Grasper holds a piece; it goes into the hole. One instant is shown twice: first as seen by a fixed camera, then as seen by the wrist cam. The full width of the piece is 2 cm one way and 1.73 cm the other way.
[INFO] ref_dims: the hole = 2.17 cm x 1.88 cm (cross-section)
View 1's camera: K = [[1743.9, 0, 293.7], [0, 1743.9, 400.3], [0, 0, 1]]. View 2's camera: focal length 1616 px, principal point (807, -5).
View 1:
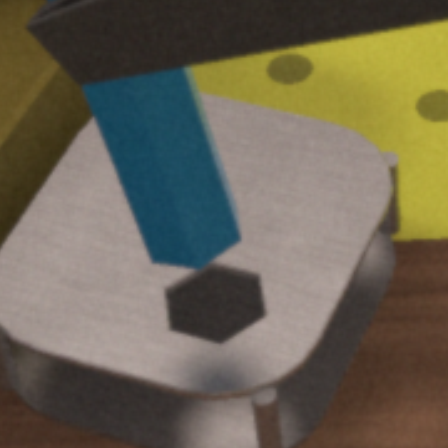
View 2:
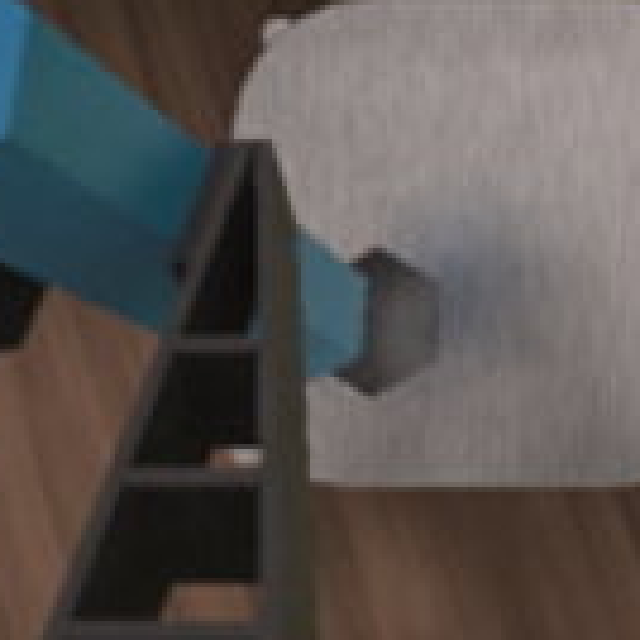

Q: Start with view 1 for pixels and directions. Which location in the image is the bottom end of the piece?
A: (194, 233)
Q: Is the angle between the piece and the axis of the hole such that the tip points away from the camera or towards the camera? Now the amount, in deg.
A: towards, 4.4°
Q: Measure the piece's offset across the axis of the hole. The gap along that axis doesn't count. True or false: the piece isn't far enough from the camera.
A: True
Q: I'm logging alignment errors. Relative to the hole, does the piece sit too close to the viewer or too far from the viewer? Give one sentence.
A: It sits too close to the viewer.
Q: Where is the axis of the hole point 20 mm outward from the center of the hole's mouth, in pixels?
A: (203, 231)
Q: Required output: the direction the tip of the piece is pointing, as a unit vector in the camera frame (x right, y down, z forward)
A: [0.22, 0.64, 0.73]
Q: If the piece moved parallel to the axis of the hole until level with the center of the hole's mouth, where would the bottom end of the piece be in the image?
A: (208, 314)
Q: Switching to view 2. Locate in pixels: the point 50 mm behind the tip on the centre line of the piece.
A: (150, 226)
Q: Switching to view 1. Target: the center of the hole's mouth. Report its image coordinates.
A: (215, 301)
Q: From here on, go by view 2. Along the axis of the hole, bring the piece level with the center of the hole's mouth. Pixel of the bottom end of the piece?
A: (346, 322)
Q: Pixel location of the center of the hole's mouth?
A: (371, 321)
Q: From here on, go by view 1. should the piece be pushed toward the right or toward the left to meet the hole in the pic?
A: toward the right
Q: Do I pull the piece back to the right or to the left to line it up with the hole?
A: right
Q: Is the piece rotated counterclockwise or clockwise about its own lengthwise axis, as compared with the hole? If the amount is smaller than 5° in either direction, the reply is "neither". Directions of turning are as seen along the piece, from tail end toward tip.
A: neither
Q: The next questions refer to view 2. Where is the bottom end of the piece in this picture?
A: (297, 317)
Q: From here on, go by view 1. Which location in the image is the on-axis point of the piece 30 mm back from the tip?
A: (149, 110)
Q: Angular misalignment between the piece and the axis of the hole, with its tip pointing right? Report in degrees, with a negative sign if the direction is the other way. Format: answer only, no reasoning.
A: 7.9
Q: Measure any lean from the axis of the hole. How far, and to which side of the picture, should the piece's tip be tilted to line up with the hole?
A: 7.9° to the left
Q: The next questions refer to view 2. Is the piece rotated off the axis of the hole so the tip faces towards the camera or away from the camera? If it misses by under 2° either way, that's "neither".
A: neither
